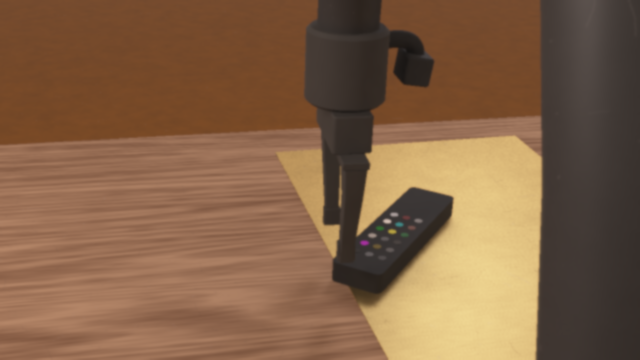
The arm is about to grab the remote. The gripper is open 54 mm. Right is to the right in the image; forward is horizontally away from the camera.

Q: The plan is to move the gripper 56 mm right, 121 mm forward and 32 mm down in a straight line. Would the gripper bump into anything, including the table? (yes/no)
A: yes
